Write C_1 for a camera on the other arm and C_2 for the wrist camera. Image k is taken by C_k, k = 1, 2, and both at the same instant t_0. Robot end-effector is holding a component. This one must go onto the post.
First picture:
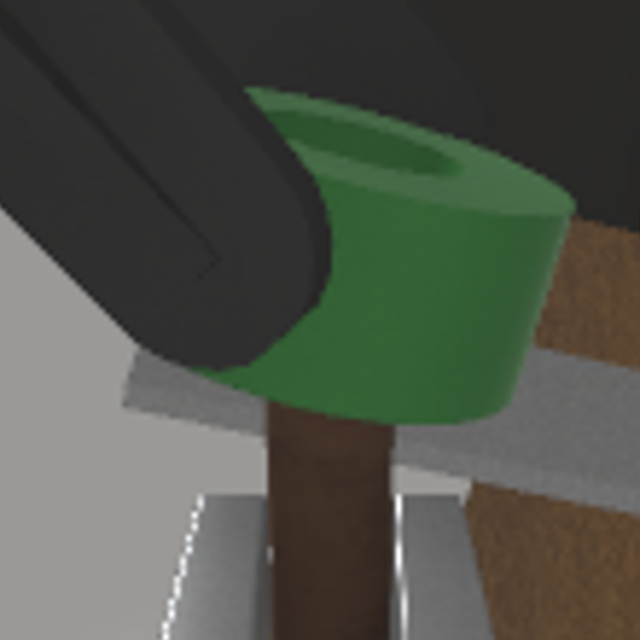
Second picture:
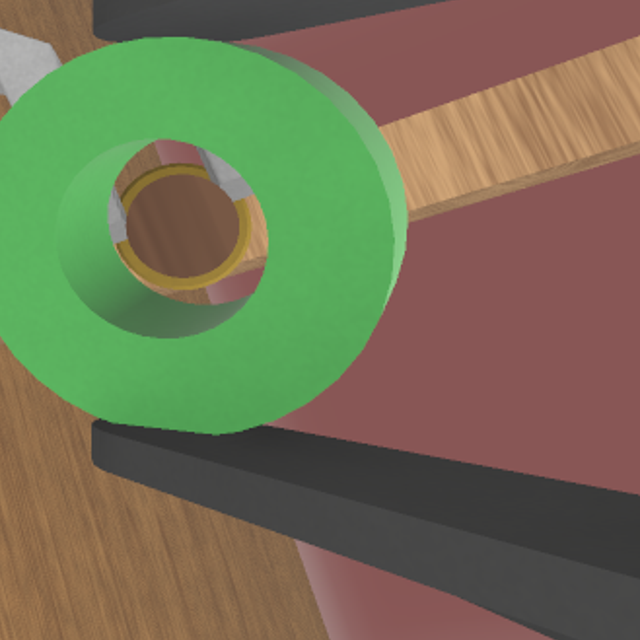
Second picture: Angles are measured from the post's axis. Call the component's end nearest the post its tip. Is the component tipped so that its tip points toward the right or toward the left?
Its tip points toward the right.
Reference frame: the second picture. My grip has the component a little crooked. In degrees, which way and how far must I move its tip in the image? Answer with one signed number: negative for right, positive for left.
13.0°
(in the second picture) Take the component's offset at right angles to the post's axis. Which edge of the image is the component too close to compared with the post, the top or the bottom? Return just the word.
top
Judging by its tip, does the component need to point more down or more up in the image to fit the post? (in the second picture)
down
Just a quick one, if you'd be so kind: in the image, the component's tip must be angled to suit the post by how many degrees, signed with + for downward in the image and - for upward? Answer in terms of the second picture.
+6.9°
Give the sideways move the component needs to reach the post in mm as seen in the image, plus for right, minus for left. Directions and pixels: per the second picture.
-1.8 mm
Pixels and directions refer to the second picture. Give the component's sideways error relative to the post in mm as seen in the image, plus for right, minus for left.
+1.8 mm
